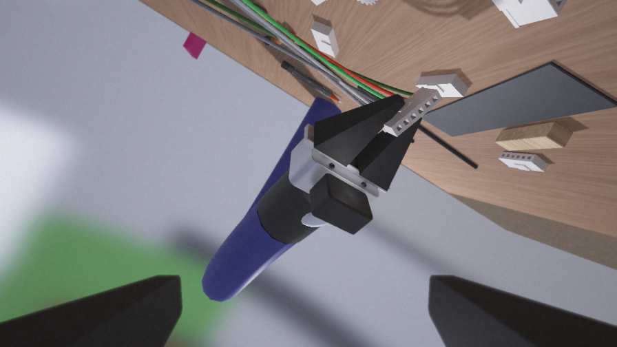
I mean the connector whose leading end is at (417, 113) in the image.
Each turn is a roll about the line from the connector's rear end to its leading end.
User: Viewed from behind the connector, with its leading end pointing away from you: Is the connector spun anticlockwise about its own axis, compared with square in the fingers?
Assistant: Yes
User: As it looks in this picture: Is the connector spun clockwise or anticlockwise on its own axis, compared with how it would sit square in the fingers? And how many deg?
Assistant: 18 deg clockwise
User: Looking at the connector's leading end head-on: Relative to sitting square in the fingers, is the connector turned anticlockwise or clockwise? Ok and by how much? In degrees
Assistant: 18 deg clockwise
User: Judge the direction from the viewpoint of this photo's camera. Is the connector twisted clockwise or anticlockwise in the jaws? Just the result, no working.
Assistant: Clockwise
